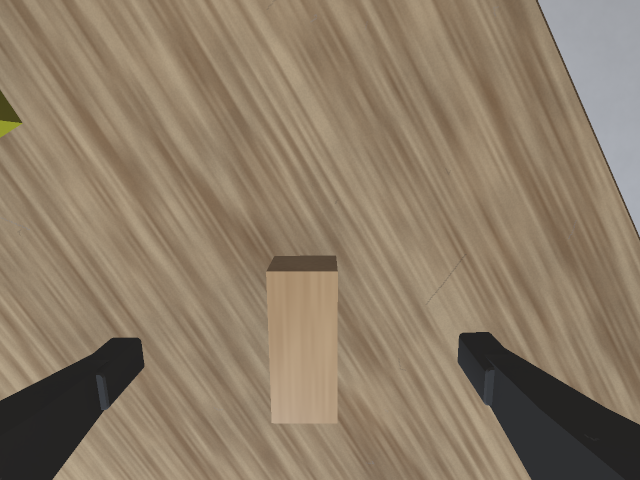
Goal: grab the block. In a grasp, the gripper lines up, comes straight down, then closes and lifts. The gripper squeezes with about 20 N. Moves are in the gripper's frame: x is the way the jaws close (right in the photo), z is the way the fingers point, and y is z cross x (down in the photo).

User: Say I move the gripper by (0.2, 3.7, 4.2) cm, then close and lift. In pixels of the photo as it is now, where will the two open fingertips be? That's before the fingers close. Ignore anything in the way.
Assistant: (200, 381) and (427, 378)

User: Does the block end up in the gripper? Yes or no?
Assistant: Yes

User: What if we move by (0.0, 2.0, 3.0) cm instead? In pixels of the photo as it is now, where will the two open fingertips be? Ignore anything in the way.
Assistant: (182, 362) and (430, 358)
